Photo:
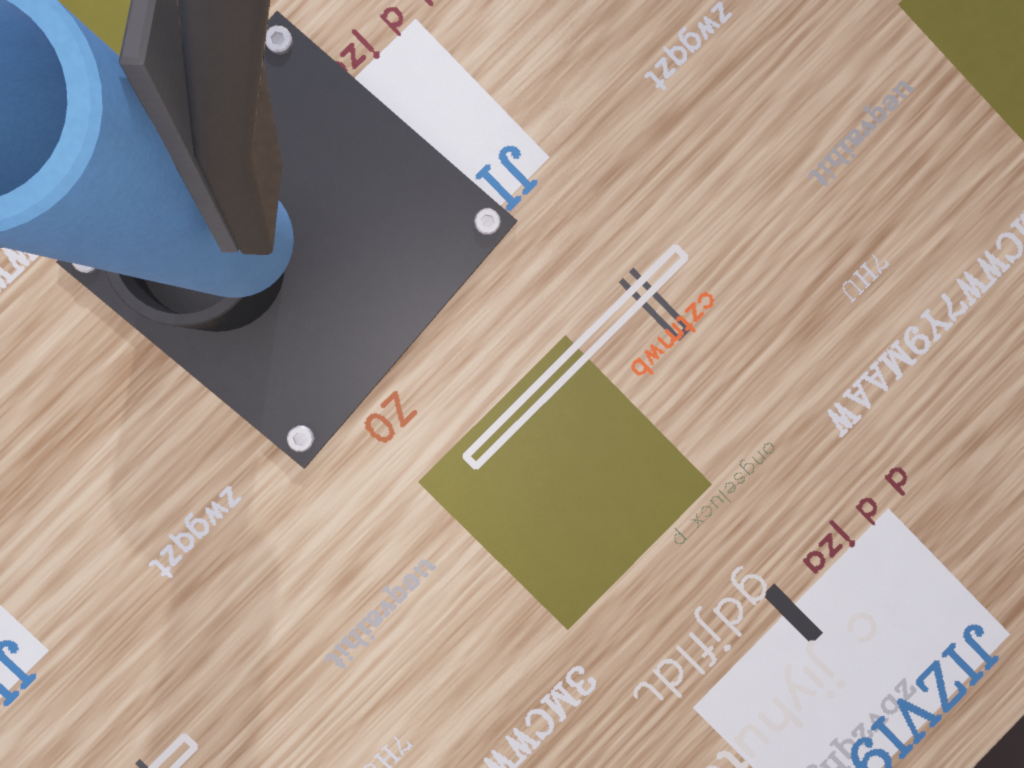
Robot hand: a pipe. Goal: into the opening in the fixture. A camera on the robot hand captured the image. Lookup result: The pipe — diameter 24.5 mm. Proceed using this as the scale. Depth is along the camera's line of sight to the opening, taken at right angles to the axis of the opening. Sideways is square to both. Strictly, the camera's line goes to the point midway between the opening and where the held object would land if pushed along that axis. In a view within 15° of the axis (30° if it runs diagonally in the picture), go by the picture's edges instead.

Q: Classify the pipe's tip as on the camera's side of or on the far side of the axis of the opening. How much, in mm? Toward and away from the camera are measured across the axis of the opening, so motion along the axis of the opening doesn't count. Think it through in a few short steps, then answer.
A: Leading end at (232, 238), opening at (179, 249)
Gap along the axis ≈ 9.1 mm
Pushed straight in, it lands at (244, 244)
Its miss has a component of 56.4 px towards the camera
Scale that way ≈ 4.72 px/mm
Offset = 56.4 / 4.72 = 11.9 mm
So: Camera's side, 11.9 mm

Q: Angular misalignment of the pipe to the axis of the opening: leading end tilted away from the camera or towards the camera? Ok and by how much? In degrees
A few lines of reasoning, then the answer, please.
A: If it were straight, the pipe would be seen about 18° from end-on
It's seen about 16° from end-on
Its tail end leans 18 - 16 = 2° towards the camera, so its leading end points away from the camera
So: Away, 2°

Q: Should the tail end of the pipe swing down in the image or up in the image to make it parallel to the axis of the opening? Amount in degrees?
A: Up, 1°
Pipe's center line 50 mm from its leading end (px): (144, 192)
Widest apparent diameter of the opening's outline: 134 px
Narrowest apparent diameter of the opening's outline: 129 px
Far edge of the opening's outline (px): (119, 219)
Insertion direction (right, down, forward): [-0.06, -0.02, 1.00]
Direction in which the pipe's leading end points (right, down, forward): [-0.09, -0.05, 1.00]
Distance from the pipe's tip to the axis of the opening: 13.8 mm
